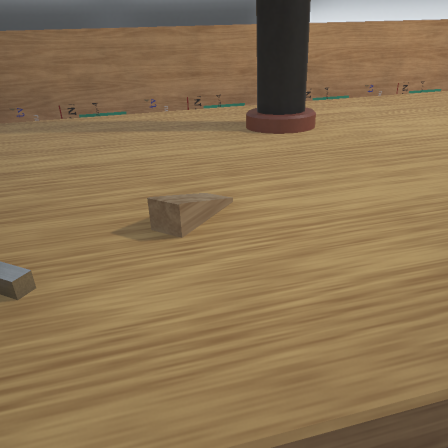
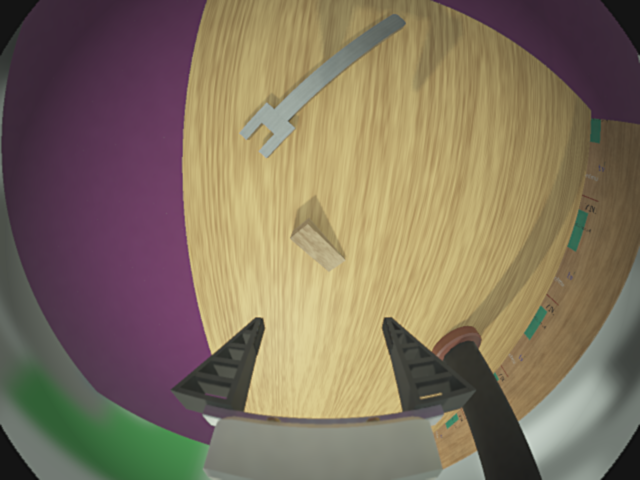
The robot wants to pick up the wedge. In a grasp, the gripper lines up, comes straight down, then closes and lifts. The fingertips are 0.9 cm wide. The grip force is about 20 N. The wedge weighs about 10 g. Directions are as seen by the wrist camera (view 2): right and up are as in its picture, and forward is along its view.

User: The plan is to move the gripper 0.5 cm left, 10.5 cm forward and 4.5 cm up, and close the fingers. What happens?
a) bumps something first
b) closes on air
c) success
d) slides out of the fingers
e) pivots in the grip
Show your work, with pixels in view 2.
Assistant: Open fingertips: (283, 242) and (351, 242)
Their height above the table: 1.2 cm
Way in: clear.
The fingers overlap it by 0.8 cm from their tips.
They meet a corner or a slope.
That's too steep for friction to hold.
Answer: d
